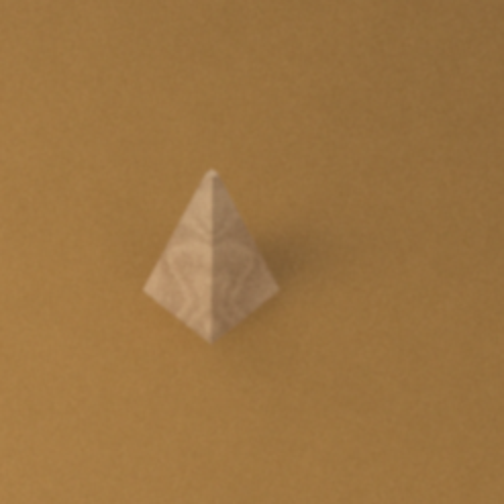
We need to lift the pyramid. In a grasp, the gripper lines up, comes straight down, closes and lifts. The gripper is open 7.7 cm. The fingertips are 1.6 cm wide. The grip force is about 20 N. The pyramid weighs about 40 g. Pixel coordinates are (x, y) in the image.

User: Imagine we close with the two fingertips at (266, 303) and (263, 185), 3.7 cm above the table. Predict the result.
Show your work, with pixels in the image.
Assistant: Way in: clear.
The fingers overlap it by 0.5 cm from their tips.
They meet a corner or a slope.
That's too steep for friction to hold.
Answer: It slips out as the fingers close.
